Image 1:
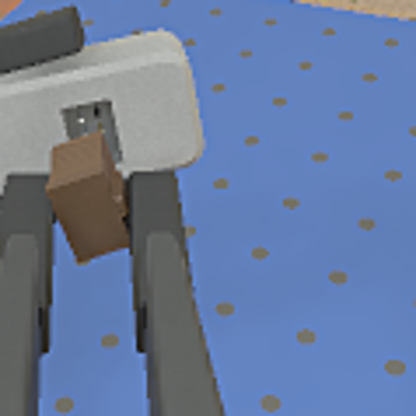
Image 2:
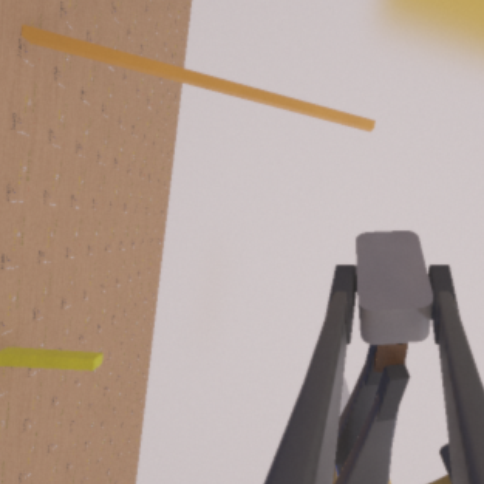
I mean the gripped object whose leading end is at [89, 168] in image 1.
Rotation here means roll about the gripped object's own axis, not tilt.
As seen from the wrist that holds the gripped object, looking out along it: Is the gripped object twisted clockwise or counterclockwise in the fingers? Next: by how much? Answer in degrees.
20° counterclockwise
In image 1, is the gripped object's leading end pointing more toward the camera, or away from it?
Away
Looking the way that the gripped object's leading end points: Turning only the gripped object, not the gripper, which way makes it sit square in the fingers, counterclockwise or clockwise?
Clockwise
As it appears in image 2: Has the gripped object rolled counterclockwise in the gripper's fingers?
No
